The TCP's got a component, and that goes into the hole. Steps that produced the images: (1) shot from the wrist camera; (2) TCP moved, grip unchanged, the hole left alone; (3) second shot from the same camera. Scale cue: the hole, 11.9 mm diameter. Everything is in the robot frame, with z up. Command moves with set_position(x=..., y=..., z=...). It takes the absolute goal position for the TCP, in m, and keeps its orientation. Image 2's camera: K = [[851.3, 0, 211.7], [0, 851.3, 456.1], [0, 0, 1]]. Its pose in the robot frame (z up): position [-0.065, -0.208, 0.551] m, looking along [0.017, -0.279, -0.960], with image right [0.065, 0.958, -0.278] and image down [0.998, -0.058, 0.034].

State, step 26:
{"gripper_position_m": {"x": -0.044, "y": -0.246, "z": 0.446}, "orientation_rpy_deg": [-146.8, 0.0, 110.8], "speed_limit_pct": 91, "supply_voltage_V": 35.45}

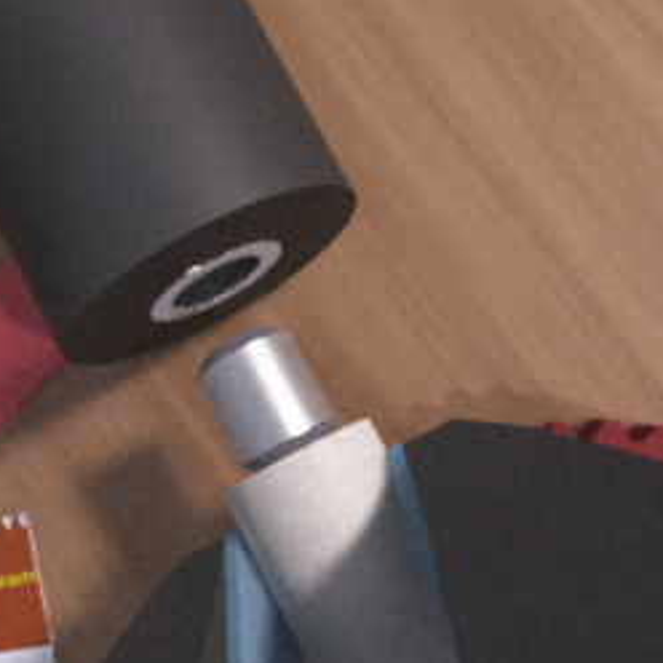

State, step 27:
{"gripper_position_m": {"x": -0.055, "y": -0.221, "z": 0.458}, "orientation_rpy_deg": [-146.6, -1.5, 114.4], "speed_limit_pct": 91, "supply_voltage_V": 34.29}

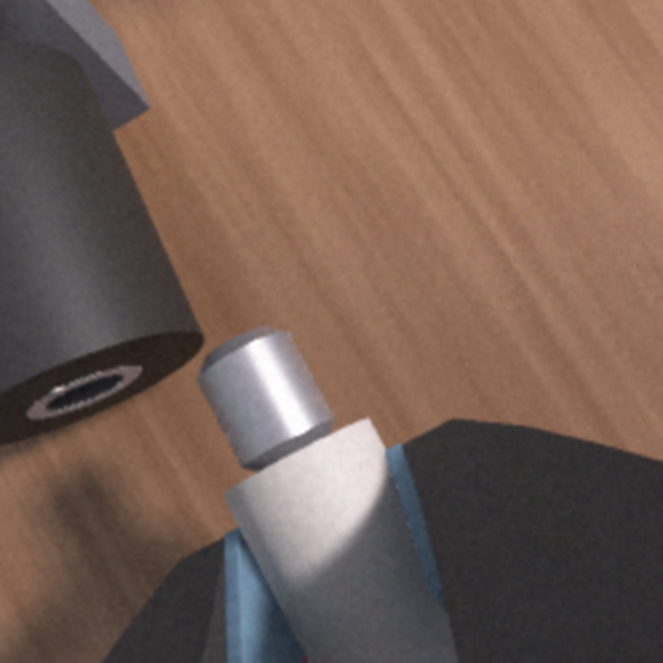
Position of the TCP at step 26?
{"x": -0.044, "y": -0.246, "z": 0.446}
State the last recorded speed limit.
91%
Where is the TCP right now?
{"x": -0.055, "y": -0.221, "z": 0.458}
